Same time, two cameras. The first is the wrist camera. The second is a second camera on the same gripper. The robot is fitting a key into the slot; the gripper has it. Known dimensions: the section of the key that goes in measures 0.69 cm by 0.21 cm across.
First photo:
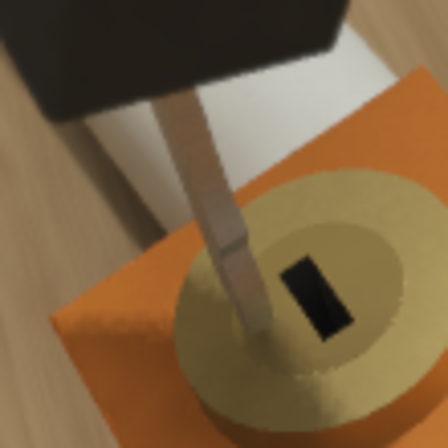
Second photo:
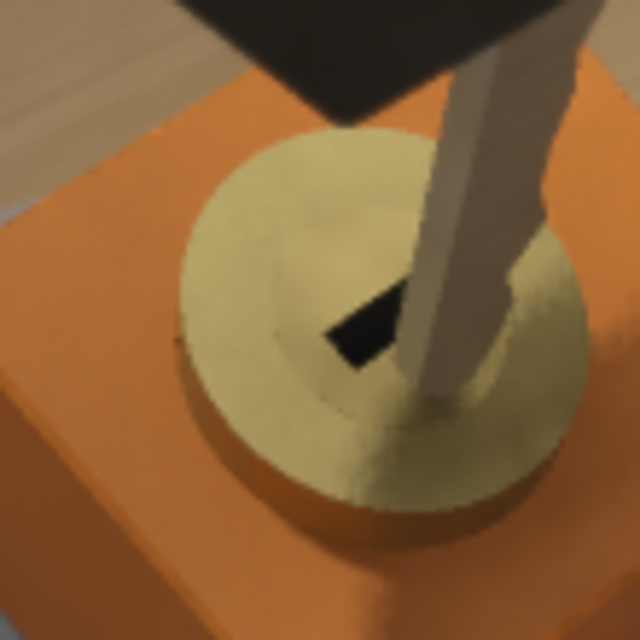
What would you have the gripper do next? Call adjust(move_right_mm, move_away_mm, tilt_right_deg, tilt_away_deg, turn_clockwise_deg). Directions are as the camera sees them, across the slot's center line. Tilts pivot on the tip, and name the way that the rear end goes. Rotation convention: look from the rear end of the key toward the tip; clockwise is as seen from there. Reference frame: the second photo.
adjust(-3.6, 2.8, 2, -1, -2)
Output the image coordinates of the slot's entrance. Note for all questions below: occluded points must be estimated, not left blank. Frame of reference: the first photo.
(316, 297)
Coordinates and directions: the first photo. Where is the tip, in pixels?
(256, 320)
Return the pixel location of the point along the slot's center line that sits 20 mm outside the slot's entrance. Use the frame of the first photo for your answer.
(246, 109)
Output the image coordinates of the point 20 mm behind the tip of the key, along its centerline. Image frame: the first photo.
(185, 128)
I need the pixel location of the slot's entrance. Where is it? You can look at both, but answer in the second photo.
(390, 317)
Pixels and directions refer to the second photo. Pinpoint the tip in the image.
(446, 373)
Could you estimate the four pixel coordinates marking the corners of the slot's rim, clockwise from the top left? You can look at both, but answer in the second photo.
(321, 333), (426, 262), (458, 300), (354, 372)
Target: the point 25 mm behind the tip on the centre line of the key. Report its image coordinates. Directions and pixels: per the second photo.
(531, 54)
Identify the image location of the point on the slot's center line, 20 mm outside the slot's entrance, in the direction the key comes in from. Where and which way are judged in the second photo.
(453, 81)
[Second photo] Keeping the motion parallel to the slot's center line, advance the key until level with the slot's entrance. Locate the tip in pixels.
(442, 385)
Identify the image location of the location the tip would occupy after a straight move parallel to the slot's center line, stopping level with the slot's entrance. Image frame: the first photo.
(260, 329)
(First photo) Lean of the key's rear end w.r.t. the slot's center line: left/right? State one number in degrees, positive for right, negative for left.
2
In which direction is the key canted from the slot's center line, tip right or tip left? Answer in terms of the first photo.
left
